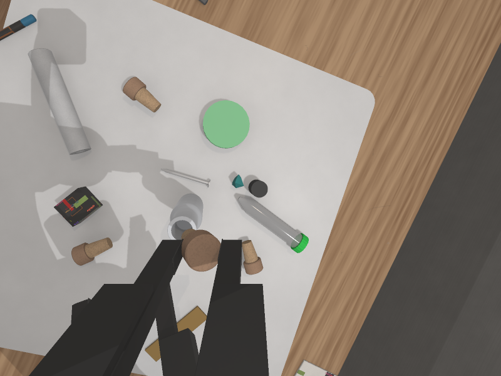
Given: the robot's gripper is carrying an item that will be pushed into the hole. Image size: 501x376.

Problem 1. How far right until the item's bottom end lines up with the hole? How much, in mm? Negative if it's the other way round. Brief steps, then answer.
Leading end at (190, 237), hole at (182, 230)
Gap along the axis ≈ 27.3 mm
Pushed straight in, it lands at (192, 228)
Its miss has a component of 10.1 px right
Scale that way ≈ 1.25 px/mm
Offset = 10.1 / 1.25 = 8.1 mm
Answer: -8.1
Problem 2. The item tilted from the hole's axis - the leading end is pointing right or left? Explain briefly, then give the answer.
Leading end at (190, 237)
30 mm back along its center line: (200, 249)
If it were straight, that would be at (187, 250)
The difference has a component of 13.0 px right
At about 1.62 px/mm, that's 13.0 / 1.62 = 8.0 mm
Its tail end leans asin(8.0 / 30) = 15° that way, so its leading end points left
Answer: Left
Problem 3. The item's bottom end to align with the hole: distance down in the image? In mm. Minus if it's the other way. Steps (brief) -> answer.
Leading end at (190, 237), hole at (182, 230)
Gap along the axis ≈ 27.3 mm
Pushed straight in, it lands at (192, 228)
Its miss has a component of 1.5 px up in the image
Scale that way ≈ 1.2 px/mm
Offset = 1.5 / 1.2 = 1.2 mm
Answer: 1.2
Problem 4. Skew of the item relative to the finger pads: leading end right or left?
Left
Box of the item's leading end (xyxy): [181, 228, 198, 246]
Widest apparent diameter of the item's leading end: 18 px
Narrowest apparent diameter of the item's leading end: 17 px
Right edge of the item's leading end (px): (198, 236)
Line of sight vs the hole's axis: 14 degrees
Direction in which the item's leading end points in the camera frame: [-0.41, -0.09, 0.91]
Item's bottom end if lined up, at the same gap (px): (178, 239)
